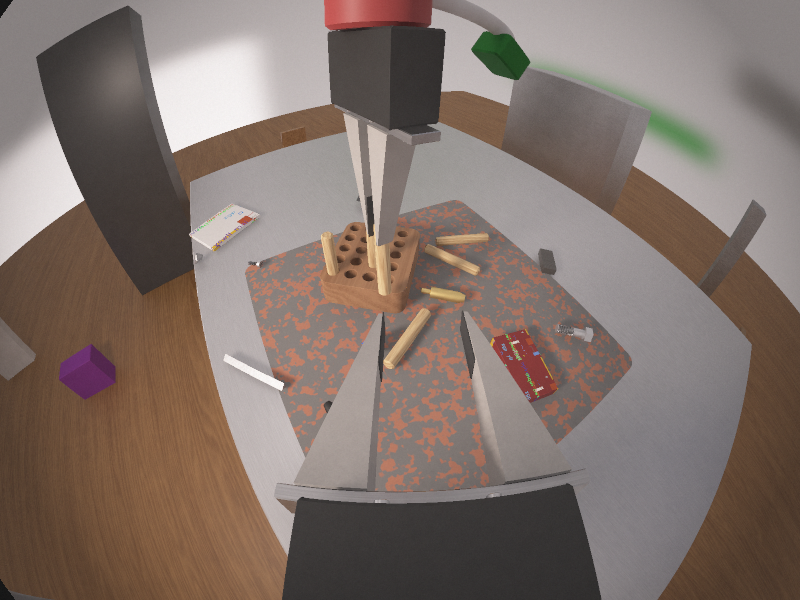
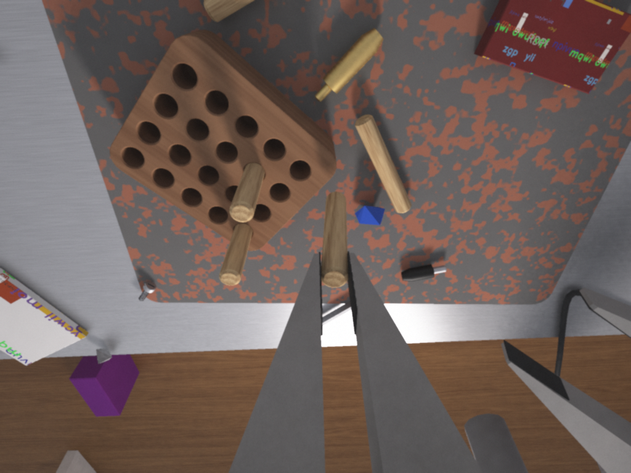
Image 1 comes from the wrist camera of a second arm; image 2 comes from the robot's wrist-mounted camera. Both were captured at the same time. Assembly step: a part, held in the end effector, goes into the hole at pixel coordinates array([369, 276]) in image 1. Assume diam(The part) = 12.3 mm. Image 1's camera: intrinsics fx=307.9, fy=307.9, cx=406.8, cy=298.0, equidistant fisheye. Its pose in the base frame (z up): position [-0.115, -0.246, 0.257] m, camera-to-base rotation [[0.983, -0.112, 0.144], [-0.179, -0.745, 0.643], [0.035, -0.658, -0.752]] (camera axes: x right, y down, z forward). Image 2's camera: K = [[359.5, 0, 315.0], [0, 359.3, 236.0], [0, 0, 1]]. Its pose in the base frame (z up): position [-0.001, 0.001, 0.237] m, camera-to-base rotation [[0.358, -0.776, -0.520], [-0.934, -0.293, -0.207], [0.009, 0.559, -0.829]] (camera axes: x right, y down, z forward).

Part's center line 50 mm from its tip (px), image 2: (334, 246)
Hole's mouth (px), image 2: (279, 192)
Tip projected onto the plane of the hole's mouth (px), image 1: (385, 298)
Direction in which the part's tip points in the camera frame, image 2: [0.06, -0.55, 0.83]
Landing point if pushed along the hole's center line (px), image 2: (335, 192)
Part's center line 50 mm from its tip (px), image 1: (382, 249)
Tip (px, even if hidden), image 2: (336, 199)
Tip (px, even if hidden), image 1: (385, 292)
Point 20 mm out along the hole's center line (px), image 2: (277, 208)
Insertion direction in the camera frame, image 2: [-0.01, -0.56, 0.83]
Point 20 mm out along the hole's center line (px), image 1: (368, 262)
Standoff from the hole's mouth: 9.5 mm

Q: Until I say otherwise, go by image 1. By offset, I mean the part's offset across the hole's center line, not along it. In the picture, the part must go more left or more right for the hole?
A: More left

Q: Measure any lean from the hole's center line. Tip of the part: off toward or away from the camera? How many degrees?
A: Toward, 4°

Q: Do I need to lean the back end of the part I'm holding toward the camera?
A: Yes.

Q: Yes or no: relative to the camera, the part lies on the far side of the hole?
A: No

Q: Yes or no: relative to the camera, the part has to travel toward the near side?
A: No
